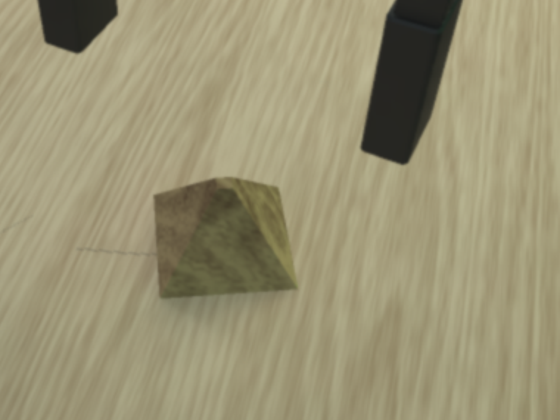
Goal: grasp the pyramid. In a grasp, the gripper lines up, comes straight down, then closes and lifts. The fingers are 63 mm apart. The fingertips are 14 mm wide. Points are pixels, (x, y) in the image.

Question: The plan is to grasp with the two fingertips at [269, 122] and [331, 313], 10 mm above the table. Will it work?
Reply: No
